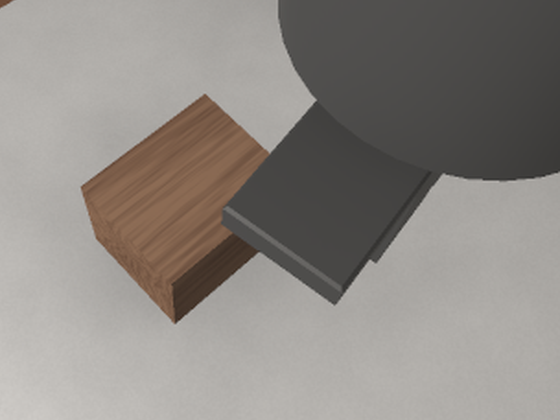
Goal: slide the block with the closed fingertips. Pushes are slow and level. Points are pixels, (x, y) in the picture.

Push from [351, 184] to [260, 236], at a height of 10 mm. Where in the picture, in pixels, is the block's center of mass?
[189, 210]

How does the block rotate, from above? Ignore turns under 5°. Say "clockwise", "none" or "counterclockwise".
clockwise
